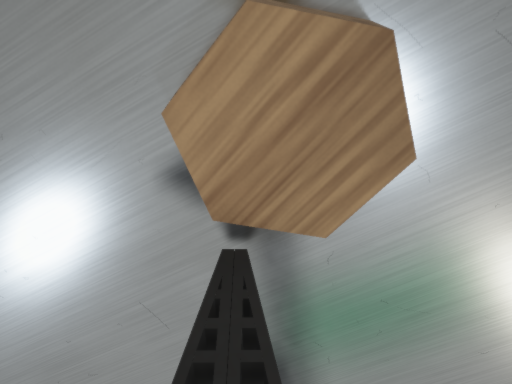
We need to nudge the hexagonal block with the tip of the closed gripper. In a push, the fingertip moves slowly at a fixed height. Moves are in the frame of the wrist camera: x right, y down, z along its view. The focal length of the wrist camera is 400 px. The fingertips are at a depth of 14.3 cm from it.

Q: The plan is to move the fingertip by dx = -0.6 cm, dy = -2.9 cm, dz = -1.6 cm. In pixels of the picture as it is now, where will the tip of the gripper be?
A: [214, 178]

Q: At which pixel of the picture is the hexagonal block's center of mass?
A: [289, 123]

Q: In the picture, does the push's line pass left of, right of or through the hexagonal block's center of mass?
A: Left of it

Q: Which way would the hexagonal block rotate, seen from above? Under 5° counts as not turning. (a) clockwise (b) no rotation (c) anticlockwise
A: a
